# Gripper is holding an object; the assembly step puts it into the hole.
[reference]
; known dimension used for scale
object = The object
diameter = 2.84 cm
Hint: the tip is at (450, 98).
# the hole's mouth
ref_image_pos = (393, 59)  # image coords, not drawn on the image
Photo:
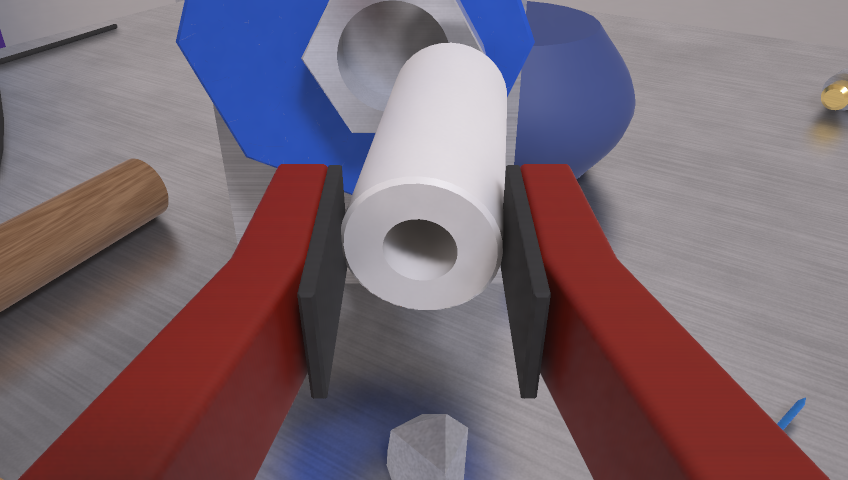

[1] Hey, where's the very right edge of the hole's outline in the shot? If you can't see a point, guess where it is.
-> (450, 60)
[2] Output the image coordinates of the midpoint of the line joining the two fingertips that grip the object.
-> (423, 212)
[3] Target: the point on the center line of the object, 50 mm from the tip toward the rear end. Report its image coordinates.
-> (429, 204)
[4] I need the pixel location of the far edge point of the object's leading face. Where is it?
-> (448, 149)
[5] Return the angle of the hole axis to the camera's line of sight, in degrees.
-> 18°
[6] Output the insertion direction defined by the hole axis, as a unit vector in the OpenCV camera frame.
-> [0.00, -0.54, 0.84]
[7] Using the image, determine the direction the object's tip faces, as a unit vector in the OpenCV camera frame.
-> [0.11, -0.57, 0.81]
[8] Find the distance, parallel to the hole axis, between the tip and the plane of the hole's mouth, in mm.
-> 8.8 mm
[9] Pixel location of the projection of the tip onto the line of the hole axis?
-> (392, 70)
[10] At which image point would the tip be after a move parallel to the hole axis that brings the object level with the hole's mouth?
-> (449, 86)
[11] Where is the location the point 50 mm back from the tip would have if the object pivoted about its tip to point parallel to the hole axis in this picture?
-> (457, 195)
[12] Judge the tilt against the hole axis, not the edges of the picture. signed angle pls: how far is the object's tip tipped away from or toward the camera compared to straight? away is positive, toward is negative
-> -3°
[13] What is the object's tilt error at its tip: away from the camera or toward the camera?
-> The tip is off by 3° toward the camera.
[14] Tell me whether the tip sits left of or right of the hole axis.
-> Right
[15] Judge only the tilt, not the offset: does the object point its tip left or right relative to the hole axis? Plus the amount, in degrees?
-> Right, 6°
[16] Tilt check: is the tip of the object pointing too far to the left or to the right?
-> right
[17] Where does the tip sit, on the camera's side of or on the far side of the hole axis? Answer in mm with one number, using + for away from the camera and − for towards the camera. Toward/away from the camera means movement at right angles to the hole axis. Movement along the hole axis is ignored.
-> 6.9
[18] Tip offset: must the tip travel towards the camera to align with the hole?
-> Yes
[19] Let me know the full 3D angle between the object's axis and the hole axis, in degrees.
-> 7°
